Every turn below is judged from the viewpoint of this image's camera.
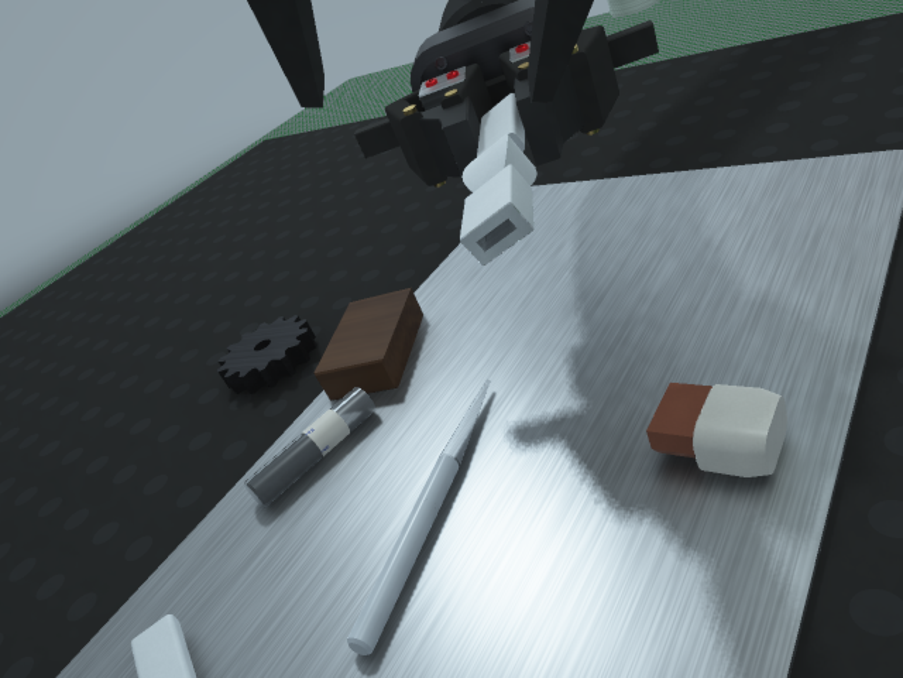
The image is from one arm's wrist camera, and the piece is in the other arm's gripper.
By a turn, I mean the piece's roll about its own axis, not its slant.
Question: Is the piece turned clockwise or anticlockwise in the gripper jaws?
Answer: anticlockwise
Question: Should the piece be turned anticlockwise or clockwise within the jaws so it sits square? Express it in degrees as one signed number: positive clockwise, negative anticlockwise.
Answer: 21
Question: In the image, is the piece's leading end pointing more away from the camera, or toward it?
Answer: toward
